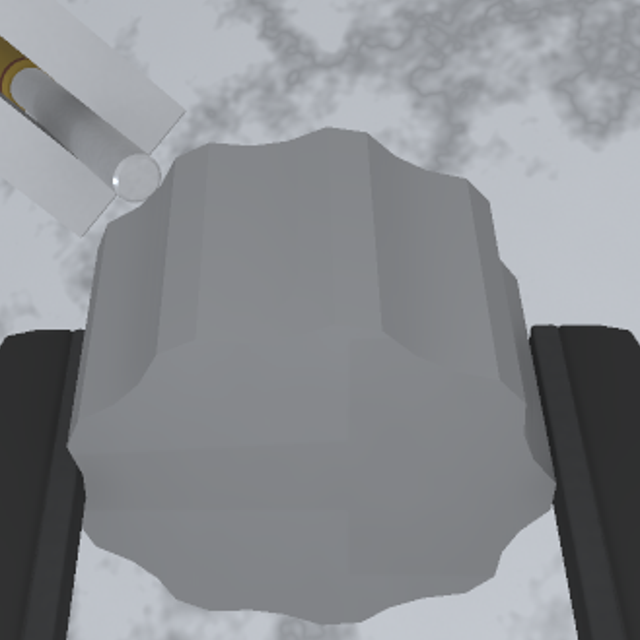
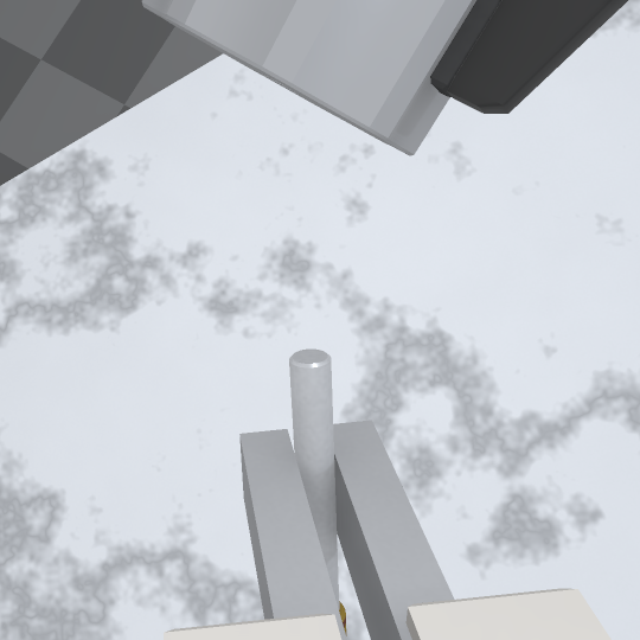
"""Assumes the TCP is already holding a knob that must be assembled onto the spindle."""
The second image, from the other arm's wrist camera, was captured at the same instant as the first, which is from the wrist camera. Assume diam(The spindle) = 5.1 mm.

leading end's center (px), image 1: (303, 287)
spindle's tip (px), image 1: (138, 179)
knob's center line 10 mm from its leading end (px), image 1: (304, 384)
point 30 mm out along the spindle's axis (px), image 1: (267, 289)
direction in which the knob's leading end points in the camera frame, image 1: [0.06, -0.63, 0.77]
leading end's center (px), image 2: (278, 82)
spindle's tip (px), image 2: (309, 356)
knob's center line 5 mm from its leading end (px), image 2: (301, 38)
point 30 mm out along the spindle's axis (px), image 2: (298, 103)
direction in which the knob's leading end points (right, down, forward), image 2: [-0.46, 0.82, 0.33]
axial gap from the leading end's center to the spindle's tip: 32.3 mm
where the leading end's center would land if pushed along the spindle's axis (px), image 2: (293, 355)
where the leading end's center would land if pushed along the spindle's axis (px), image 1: (157, 169)
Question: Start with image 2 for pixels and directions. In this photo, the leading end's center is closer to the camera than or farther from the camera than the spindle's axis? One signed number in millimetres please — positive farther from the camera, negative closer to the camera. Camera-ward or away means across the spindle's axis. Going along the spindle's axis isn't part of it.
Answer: 0.6
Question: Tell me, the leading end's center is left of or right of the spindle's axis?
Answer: left
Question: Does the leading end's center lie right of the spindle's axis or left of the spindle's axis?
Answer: left
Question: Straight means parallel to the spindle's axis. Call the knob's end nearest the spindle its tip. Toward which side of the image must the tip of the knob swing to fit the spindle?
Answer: Right
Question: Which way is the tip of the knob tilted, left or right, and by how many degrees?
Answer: Left, 33 degrees
